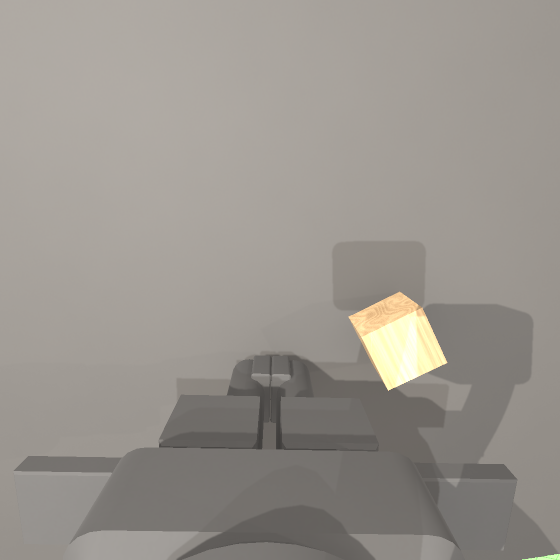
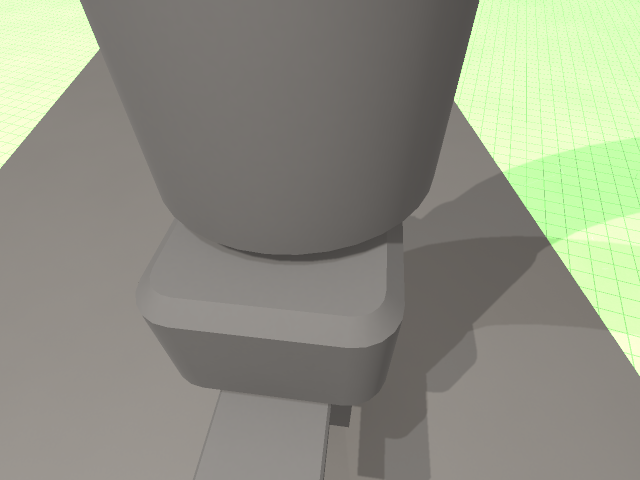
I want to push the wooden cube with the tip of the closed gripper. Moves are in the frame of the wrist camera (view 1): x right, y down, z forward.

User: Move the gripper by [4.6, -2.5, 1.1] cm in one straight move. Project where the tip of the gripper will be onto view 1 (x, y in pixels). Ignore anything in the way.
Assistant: [375, 314]

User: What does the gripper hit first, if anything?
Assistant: The wooden cube
